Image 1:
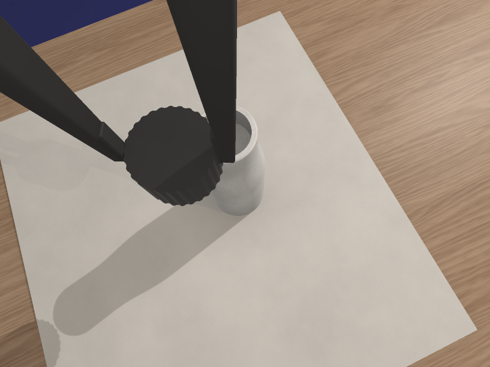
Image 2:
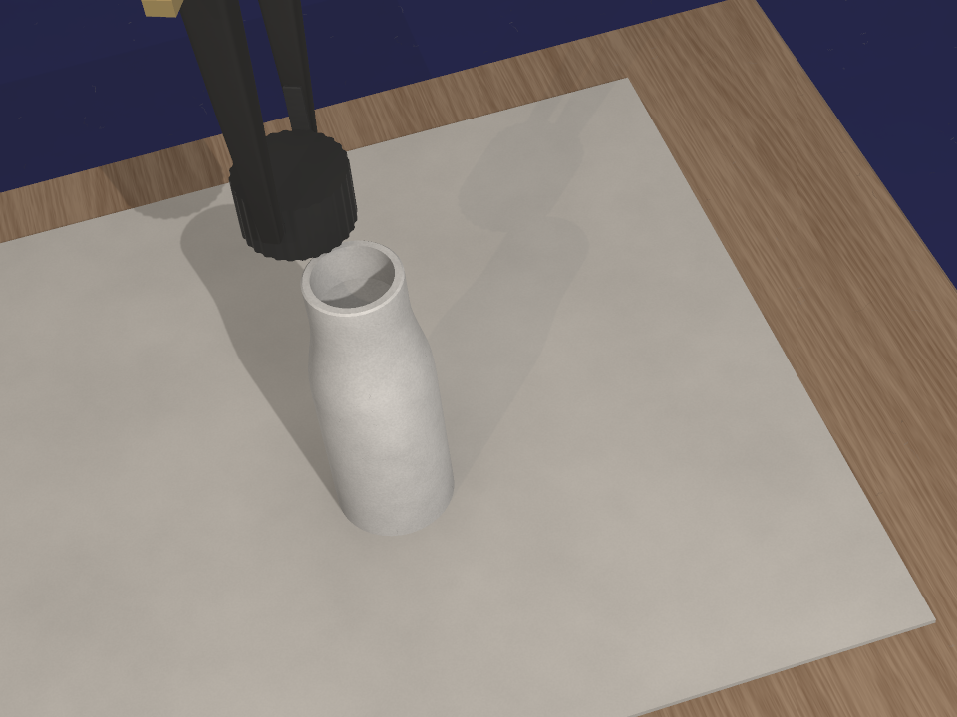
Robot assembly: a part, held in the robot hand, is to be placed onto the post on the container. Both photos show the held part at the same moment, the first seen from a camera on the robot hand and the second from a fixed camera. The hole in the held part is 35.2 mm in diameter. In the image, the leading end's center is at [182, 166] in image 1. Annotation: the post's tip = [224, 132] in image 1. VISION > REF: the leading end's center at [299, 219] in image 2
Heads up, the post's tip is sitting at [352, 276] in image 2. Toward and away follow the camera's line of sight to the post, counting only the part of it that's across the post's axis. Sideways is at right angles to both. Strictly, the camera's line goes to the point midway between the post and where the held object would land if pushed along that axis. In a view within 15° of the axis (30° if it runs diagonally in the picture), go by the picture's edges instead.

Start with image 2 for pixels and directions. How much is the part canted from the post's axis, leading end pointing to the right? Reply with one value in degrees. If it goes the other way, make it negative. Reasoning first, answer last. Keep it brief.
Leading end at [299, 219]
20 mm back along its center line: [290, 175]
If it were straight, that would be at [288, 175]
The difference has a component of 1.4 px to the right
At about 3.09 px/mm, that's 1.4 / 3.09 = 0.5 mm
Its upper end leans asin(0.5 / 20) = 1° that way, so its leading end points to the left
So: -1
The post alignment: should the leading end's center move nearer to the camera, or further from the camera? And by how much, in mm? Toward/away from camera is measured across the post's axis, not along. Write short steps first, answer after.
Image 2: leading end at [299, 219], post at [352, 276]
Image 1: leading end at [182, 166], post at [224, 132]
Let g be the gap along the axis, d the offset away from image 2's camera, and s the offset to the right in image 2
s ≈ -13.0 mm
In image 2 it looks 22.1 mm out along the axis: 0.7 g + 0.71 d + 0.01 s = 22.1
In image 1 it looks -23.4 mm across the axis (right is positive): -0.99 d - 0.12 s = -23.4
Solving: g = 6.2 mm, d = 25.2 mm
So: Nearer, 25.2 mm
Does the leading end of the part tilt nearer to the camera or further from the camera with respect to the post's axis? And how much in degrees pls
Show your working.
If it were straight, the part would be seen about 47° from end-on
It's seen about 47° from end-on
Its upper end leans 47 - 47 = 0°
So: 0 deg
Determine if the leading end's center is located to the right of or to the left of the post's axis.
Left
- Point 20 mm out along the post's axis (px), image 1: [220, 113]
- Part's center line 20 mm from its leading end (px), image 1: [171, 149]
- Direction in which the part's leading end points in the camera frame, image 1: [0.05, 0.30, 0.95]
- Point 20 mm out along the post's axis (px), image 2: [343, 233]
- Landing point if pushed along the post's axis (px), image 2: [302, 232]
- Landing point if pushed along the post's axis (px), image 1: [185, 170]
